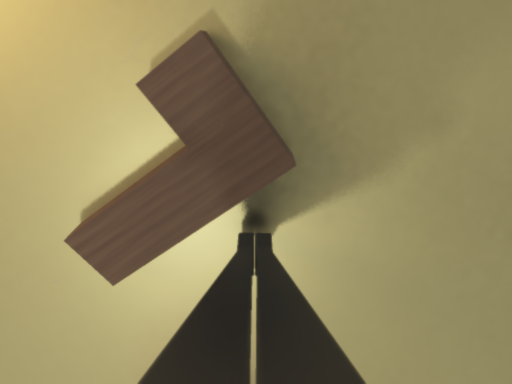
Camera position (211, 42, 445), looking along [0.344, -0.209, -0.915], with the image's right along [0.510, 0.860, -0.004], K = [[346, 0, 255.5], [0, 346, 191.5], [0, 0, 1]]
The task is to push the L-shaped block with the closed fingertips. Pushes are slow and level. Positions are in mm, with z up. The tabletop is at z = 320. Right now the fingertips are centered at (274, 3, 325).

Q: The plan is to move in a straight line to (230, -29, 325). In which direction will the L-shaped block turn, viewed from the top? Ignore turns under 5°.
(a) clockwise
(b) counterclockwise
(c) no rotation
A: a
